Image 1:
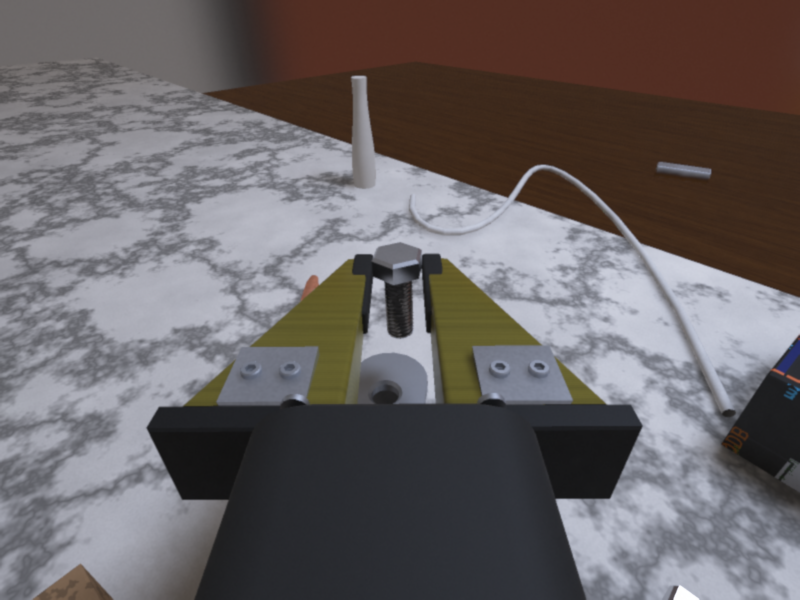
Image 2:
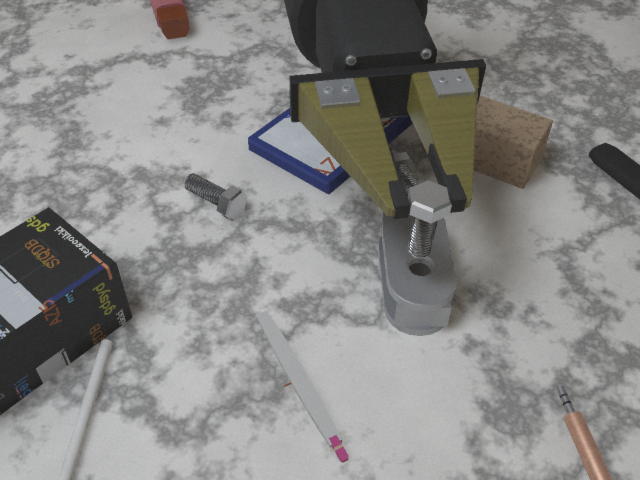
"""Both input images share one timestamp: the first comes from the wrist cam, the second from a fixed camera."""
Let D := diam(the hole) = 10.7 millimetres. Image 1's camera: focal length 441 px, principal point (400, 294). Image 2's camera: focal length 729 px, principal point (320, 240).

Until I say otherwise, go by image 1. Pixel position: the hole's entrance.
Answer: (385, 392)
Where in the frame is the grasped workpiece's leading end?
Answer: (400, 330)
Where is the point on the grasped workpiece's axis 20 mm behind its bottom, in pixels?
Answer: (398, 285)
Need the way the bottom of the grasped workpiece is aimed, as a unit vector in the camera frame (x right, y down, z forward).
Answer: [0.03, 0.83, 0.56]
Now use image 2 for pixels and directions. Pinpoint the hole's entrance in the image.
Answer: (420, 265)
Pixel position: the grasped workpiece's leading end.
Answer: (418, 250)
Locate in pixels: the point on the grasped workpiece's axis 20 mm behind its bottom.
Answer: (425, 217)
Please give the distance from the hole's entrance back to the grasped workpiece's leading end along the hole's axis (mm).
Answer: 22.2
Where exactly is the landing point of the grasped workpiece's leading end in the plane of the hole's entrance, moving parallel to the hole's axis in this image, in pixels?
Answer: (413, 283)
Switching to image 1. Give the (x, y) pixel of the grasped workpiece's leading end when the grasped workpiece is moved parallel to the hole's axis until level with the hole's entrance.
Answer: (400, 373)
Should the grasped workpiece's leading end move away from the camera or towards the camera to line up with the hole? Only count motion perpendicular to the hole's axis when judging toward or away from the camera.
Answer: towards
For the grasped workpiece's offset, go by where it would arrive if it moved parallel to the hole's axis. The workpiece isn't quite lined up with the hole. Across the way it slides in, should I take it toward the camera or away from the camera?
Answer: toward
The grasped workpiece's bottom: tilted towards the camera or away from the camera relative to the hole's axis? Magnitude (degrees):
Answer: 1° towards
